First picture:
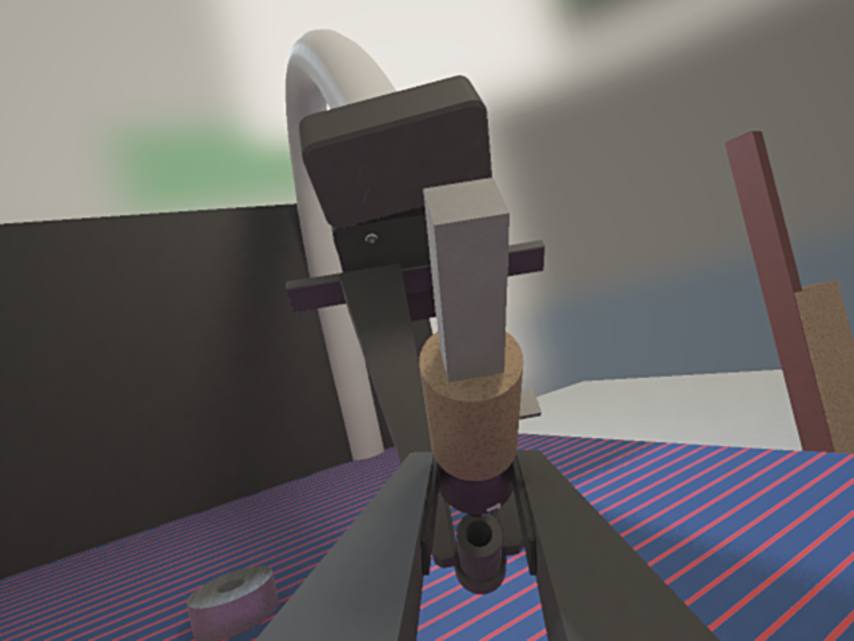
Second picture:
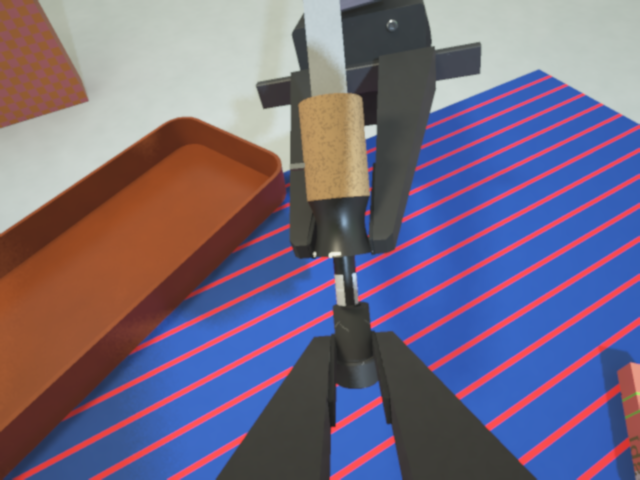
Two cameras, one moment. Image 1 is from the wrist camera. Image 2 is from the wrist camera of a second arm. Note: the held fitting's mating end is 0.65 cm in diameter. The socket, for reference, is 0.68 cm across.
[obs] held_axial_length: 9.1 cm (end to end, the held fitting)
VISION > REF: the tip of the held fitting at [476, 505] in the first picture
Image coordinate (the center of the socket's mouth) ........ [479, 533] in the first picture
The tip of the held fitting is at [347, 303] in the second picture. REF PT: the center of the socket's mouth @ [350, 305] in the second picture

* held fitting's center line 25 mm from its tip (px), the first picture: [474, 455]
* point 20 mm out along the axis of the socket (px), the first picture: [477, 497]
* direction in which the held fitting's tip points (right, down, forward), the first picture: [0.08, 0.69, 0.72]
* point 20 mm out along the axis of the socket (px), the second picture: [345, 241]
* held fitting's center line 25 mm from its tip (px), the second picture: [340, 219]
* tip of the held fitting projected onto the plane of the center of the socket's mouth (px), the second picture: [348, 310]
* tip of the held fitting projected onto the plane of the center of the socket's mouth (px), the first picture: [476, 509]
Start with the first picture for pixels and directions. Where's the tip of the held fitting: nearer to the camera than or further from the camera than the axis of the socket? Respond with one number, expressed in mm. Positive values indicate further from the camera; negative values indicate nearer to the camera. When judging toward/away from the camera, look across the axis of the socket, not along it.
6.3
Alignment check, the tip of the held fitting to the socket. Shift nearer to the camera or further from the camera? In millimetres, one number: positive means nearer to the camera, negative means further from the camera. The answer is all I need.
6.3
